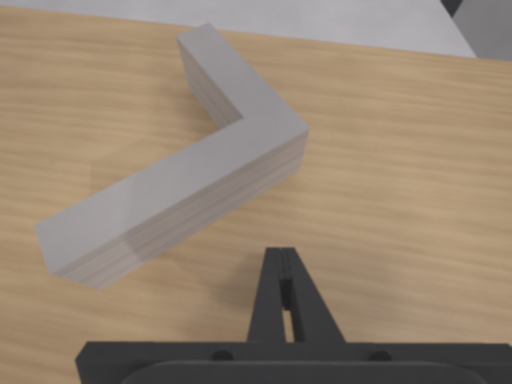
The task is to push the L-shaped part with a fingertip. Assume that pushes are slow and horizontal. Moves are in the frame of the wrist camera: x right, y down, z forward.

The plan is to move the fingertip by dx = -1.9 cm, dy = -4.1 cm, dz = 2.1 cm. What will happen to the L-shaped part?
It slides, and turns counterclockwise by about 10° (seen from above).

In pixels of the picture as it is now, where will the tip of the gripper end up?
(237, 168)

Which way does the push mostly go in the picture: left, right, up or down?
up

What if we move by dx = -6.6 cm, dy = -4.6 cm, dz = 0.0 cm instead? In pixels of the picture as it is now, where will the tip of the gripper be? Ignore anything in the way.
(120, 150)

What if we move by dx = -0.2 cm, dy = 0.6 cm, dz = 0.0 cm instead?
(275, 274)

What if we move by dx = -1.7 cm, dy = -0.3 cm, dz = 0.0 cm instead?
(238, 255)

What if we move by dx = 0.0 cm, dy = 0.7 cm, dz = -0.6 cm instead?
(280, 283)
